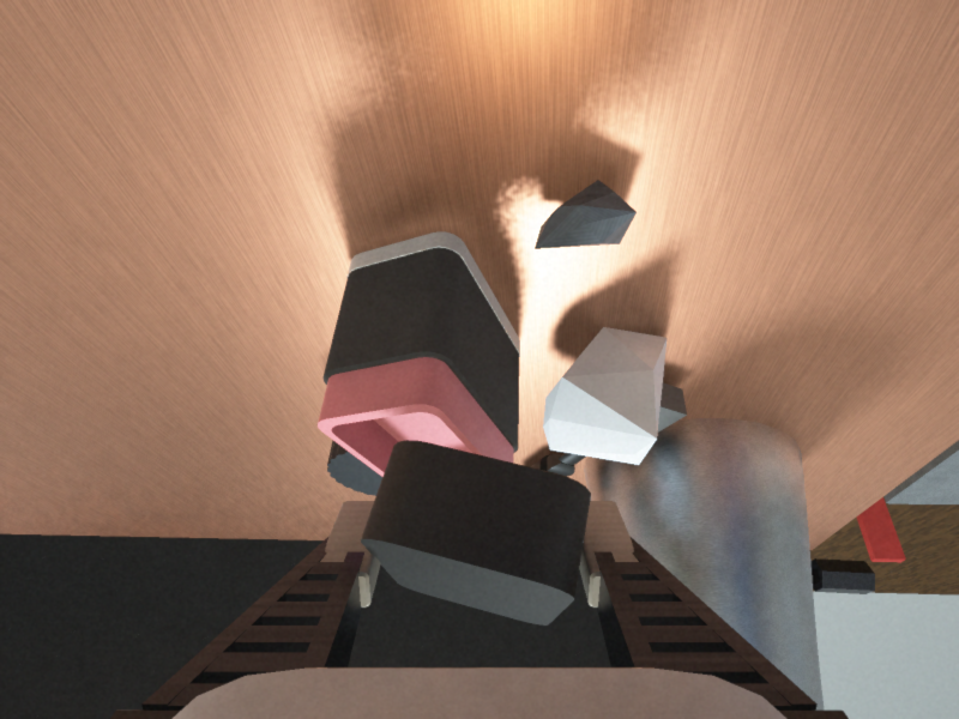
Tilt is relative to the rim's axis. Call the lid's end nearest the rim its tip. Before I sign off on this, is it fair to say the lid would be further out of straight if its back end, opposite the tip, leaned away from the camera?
Yes

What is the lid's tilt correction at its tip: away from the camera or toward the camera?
The tip needs 5° away from the camera.

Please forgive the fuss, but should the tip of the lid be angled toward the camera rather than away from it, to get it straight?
No

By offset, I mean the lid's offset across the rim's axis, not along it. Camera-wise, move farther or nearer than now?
Farther

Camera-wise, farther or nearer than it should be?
Nearer

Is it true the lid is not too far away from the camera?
Yes

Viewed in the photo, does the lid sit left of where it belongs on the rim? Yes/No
No

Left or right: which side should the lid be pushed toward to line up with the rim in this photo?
left

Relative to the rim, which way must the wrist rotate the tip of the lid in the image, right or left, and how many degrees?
Left, 11 degrees

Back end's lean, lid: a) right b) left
b

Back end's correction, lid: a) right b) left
a
